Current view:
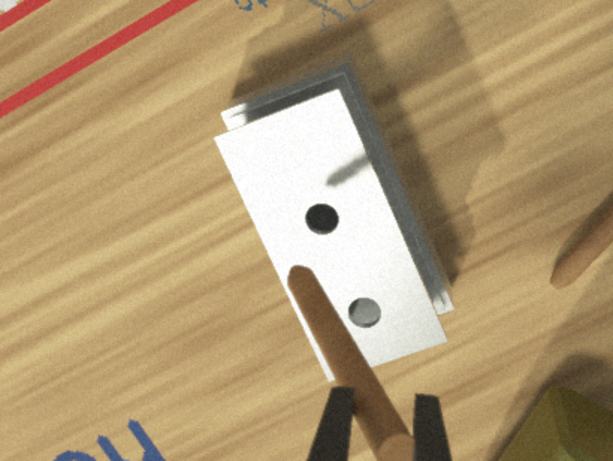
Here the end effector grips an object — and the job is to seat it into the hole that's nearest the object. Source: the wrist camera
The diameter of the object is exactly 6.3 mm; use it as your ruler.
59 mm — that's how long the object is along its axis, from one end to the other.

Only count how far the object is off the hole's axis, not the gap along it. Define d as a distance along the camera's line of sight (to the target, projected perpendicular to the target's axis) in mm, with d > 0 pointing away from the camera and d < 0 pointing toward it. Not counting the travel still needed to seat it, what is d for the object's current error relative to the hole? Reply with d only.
2.2

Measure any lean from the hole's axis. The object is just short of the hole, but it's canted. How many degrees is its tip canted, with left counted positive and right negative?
+22°

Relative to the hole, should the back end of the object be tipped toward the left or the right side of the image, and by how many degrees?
Toward the left side, 22 degrees

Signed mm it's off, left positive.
2.5 mm
